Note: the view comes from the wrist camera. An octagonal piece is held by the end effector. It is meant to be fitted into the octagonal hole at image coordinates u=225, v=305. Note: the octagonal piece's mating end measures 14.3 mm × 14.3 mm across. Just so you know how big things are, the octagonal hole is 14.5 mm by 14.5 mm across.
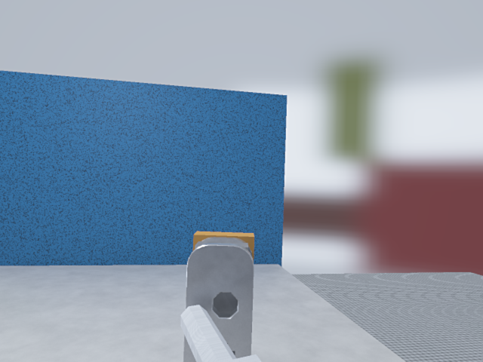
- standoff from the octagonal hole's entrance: 13 mm
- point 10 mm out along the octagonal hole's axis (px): [224, 311]
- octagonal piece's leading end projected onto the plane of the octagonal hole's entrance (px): [196, 309]
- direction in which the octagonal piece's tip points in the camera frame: [-0.38, -0.10, 0.92]
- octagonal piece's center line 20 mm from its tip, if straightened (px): [187, 332]
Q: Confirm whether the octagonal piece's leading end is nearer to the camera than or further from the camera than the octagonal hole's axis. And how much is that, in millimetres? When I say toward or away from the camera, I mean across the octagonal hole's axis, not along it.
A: further, 6 mm
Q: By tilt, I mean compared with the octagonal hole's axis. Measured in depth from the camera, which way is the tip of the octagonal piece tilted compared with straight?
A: Toward the camera
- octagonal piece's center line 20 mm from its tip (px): [203, 336]
